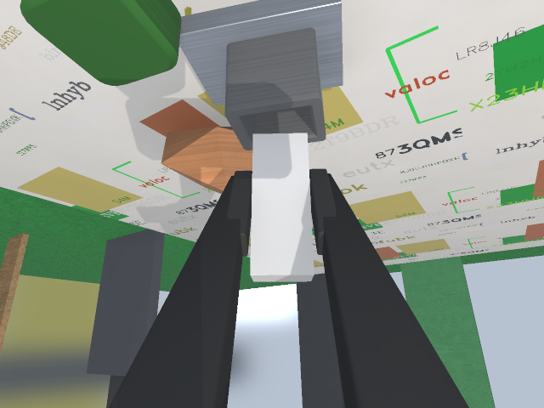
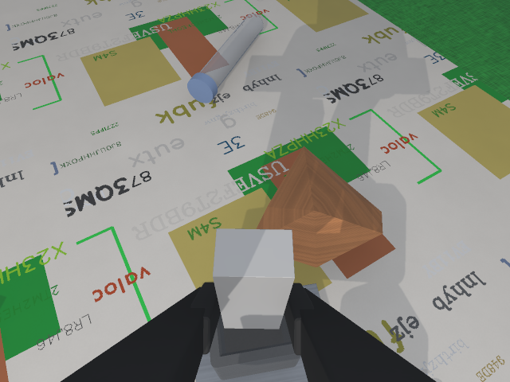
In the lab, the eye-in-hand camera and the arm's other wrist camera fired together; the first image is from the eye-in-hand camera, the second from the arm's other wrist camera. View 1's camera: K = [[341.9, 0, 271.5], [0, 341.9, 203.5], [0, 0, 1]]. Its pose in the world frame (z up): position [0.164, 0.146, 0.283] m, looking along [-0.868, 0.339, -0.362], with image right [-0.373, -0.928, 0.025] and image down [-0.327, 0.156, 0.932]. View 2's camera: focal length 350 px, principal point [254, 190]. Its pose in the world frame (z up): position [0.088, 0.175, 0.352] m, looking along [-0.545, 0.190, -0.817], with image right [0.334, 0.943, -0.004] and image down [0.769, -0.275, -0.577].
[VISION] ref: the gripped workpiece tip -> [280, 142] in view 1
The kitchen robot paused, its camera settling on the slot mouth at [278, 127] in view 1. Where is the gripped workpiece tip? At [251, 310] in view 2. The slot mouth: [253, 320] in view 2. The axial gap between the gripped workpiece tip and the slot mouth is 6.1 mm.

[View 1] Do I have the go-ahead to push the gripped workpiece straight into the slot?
Not yet. Twist the gripped workpiece 10 degrees counterclockwise, as seen from its rear end. Then guide it straight in.
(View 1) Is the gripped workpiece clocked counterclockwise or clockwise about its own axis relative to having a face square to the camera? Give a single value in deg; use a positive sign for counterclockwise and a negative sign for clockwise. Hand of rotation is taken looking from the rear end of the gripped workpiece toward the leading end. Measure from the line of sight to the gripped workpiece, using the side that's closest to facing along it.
0
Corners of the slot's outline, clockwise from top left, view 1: [238, 117], [309, 107], [314, 136], [252, 144]
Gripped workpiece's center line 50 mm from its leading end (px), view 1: [281, 261]
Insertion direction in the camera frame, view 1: [-0.02, -0.93, 0.36]
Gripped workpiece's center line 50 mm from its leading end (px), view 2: [253, 261]
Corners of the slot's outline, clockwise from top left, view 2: [216, 301], [281, 290], [292, 340], [222, 353]
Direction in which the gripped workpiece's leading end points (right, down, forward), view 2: [-0.02, 0.57, 0.82]
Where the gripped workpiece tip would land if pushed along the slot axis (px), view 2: [252, 314]
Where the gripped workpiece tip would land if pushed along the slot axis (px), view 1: [279, 130]
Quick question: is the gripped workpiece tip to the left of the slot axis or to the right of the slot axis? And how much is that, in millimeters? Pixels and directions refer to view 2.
Left, 0.4 mm
